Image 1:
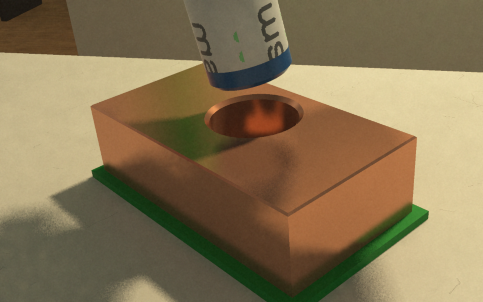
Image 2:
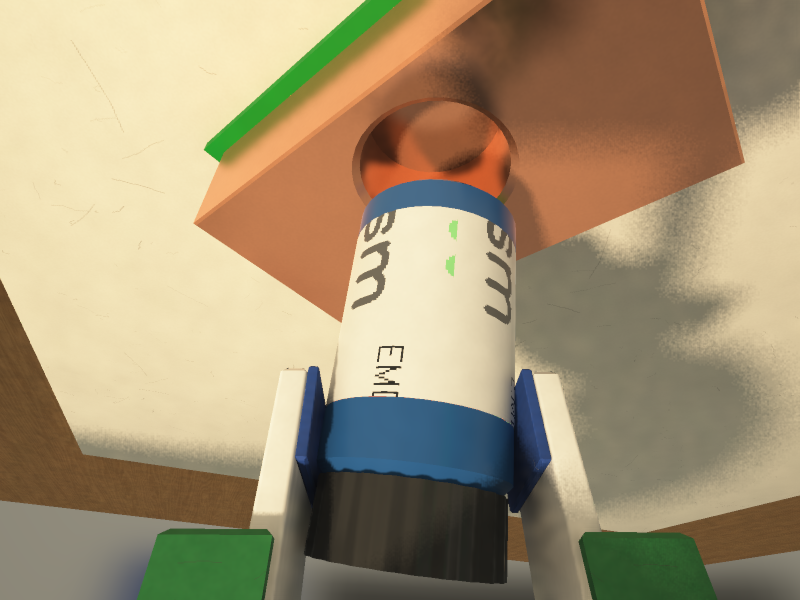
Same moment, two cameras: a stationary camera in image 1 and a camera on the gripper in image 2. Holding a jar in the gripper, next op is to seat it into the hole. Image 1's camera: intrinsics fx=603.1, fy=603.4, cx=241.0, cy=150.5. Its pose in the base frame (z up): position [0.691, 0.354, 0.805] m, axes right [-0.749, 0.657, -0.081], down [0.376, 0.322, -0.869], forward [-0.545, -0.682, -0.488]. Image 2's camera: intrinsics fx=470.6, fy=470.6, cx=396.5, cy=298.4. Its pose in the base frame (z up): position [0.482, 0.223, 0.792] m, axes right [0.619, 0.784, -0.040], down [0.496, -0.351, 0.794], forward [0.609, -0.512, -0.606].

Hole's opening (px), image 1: [253, 114]
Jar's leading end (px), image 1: [251, 75]
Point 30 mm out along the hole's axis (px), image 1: [248, 45]
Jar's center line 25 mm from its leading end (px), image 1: [234, 15]
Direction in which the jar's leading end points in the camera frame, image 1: [0.26, 0.87, 0.41]
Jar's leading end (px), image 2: [438, 224]
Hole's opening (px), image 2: [434, 175]
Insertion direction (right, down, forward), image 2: [0.04, -0.79, 0.61]
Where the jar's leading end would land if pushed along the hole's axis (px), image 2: [437, 174]
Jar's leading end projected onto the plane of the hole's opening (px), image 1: [254, 115]

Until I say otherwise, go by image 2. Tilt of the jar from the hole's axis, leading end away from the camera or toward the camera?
Toward

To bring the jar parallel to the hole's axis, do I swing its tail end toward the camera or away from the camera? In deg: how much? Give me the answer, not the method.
Toward, 10 degrees
